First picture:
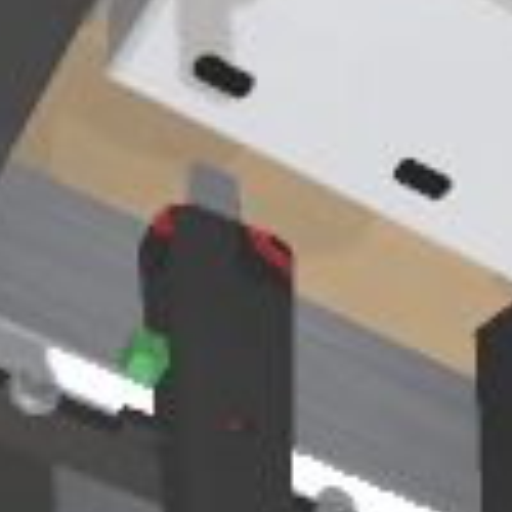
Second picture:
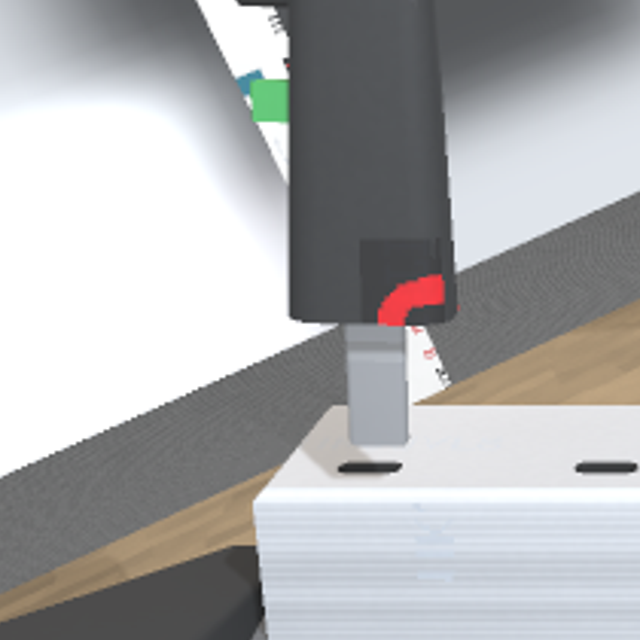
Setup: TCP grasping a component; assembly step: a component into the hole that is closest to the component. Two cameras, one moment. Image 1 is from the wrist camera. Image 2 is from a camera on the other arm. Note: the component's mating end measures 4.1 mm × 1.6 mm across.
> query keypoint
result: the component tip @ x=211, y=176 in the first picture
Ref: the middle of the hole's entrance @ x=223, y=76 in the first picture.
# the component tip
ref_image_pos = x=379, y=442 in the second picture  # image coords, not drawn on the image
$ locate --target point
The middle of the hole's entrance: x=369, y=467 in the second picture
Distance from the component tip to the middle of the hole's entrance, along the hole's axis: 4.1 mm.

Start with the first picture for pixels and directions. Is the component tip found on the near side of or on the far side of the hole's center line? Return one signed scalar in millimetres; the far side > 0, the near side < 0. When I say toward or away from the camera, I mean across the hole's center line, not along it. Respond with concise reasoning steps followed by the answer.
The first picture: tip at x=211, y=176, hole at x=223, y=76
The second picture: tip at x=379, y=442, hole at x=369, y=467
Let g be the gap along the axis, d the offset away from the first picture's camera, and s the offset to the right in the first picture
s ≈ -0.9 mm
In the first picture it looks 7.4 mm out along the axis: 0.55 g + 0.84 d = 7.4
In the second picture it looks 1.7 mm out along the axis: 0.94 g - 0.34 d + 0.1 s = 1.7
Solving: g = 4.1 mm, d = 6.1 mm
=> 6.1
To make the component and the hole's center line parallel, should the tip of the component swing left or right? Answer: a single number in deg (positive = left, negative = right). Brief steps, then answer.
Tip at x=211, y=176
30 mm back along its center line: x=225, y=451
If it were straight, that would be at x=210, y=446
The difference has a component of 14.3 px right
At about 14.86 px/mm, that's 14.3 / 14.86 = 1.0 mm
Its tail end leans asin(1.0 / 30) = 2° that way, so its tip points left
=> -2
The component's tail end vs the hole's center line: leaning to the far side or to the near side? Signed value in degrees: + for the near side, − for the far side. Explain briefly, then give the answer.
If it were straight, the component would be seen about 36° from end-on
It's seen about 37° from end-on
Its tail end leans 37 - 36 = 1° to the far side, so its tip points to the near side
=> -1
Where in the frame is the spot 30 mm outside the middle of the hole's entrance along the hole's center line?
x=224, y=335
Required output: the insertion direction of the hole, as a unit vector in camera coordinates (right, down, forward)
[-0.02, -0.77, 0.64]
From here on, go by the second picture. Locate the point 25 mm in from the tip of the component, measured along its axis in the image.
x=366, y=81
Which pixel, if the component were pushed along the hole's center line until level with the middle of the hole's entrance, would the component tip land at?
x=383, y=495
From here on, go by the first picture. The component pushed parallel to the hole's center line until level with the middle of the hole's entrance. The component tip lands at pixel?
x=212, y=144
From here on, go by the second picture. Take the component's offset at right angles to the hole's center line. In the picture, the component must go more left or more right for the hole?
More left
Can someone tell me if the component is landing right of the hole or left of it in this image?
It's landing right of it.
